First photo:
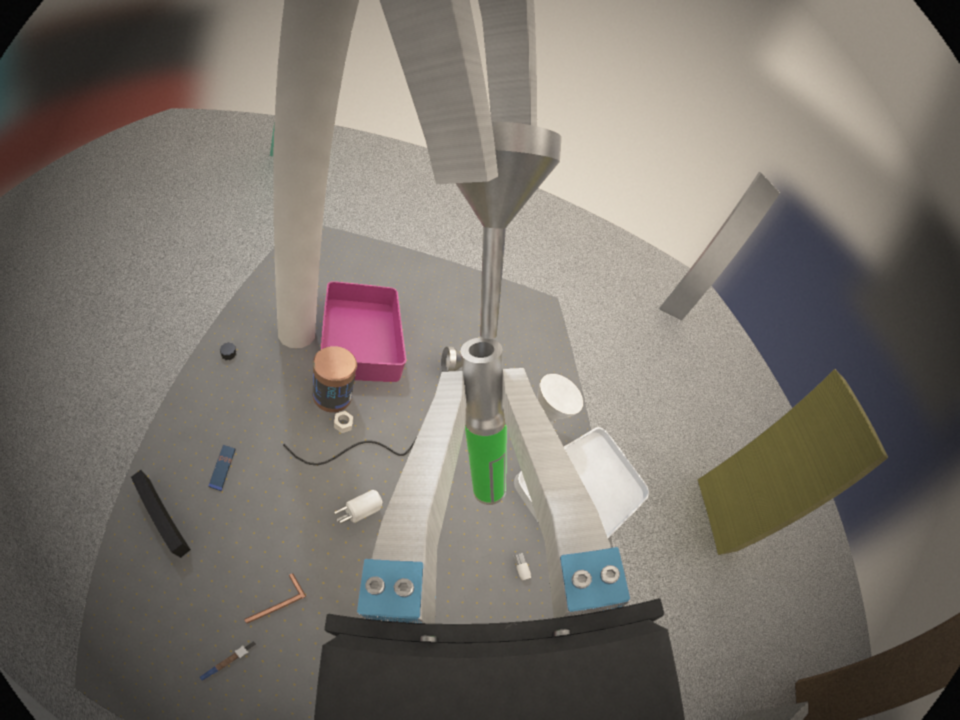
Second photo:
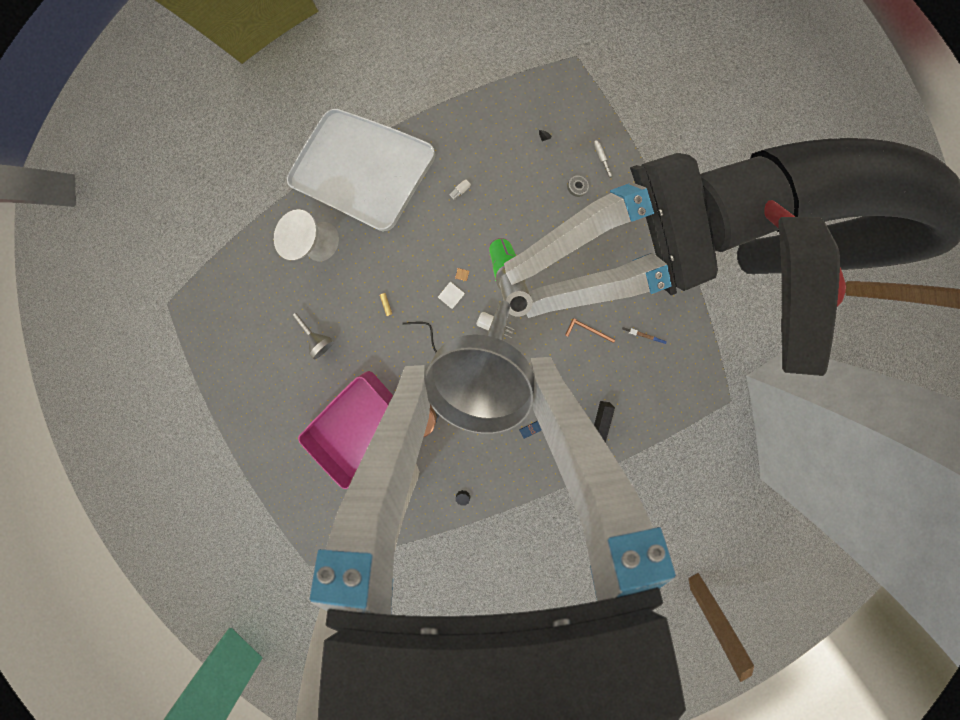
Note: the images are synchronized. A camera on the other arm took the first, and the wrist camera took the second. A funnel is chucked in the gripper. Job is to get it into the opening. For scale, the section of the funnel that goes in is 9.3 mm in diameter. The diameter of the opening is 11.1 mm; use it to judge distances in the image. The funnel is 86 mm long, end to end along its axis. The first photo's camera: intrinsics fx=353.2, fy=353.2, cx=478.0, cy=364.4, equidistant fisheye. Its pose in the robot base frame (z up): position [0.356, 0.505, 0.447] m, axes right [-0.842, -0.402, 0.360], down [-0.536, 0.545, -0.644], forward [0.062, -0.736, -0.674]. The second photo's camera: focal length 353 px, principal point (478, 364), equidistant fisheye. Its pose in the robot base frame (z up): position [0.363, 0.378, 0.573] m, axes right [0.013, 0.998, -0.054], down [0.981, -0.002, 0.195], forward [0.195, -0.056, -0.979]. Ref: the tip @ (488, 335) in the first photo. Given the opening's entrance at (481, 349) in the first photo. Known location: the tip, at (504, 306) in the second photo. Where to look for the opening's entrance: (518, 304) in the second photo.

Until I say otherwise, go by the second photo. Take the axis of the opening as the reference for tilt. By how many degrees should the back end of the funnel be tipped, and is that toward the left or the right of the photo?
13°, toward the right.
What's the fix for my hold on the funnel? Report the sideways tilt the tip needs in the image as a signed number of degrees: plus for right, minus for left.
-13°
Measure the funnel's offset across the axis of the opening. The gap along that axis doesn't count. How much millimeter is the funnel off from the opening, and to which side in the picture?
9 mm to the left
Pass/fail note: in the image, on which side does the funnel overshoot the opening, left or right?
Left
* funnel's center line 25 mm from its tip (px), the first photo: (491, 280)
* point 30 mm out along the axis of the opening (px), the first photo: (477, 286)
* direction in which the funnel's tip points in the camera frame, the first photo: [-0.04, 0.88, 0.47]
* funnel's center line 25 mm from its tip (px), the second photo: (498, 325)
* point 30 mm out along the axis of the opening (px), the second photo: (526, 327)
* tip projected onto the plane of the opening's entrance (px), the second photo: (504, 305)
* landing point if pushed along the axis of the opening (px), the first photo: (488, 337)
